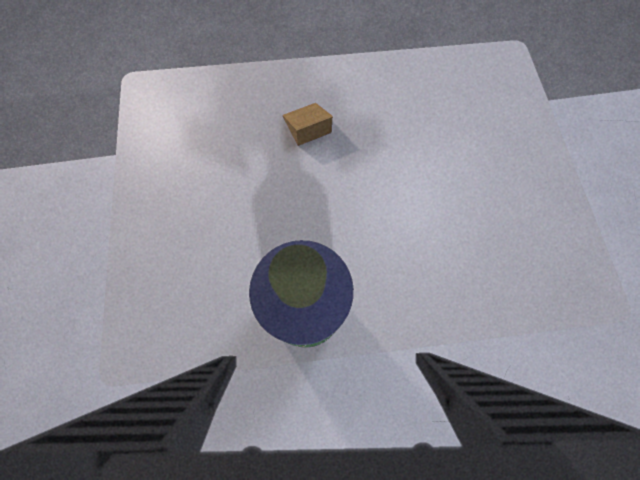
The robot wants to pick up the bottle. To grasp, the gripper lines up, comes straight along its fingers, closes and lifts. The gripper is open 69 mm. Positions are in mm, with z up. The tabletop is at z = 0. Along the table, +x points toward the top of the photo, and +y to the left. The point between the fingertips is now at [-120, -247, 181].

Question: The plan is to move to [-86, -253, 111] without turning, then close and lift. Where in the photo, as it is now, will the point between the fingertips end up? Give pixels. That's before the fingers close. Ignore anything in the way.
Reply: [332, 299]

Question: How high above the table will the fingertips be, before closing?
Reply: 111 mm

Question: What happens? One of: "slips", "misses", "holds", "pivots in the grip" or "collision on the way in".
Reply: collision on the way in
